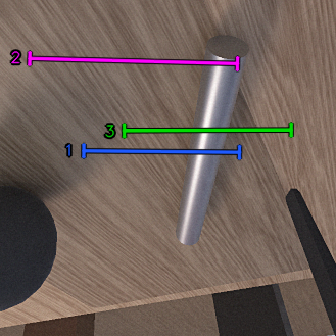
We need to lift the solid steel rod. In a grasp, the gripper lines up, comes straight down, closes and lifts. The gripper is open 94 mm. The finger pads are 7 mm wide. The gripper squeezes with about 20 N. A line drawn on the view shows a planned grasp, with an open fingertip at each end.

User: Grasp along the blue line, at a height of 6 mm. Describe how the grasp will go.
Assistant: It's held firmly, and lifts cleanly.
